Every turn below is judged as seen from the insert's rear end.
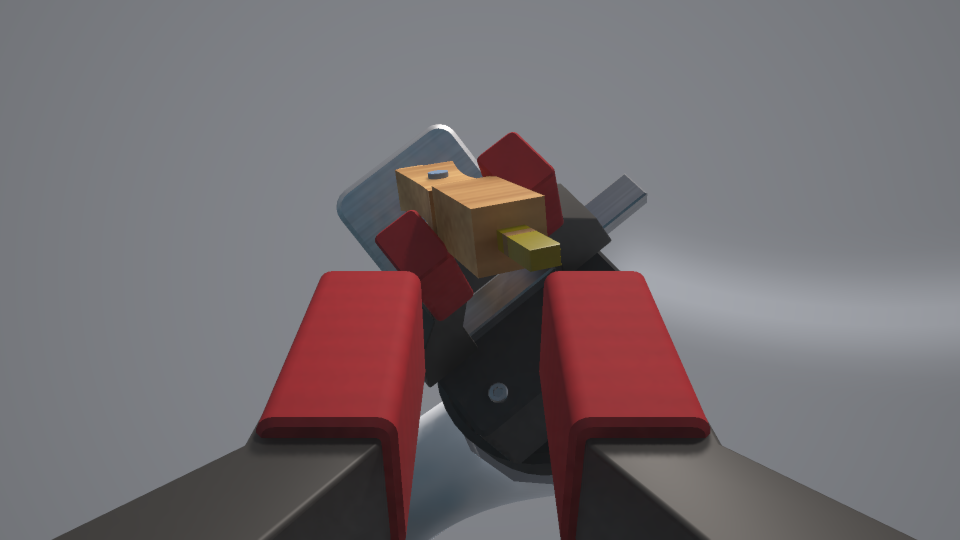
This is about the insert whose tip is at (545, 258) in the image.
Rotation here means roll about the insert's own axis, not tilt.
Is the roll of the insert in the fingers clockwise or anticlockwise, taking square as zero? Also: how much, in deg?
Anticlockwise, 28°

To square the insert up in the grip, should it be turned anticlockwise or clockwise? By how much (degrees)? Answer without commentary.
Clockwise, 28°
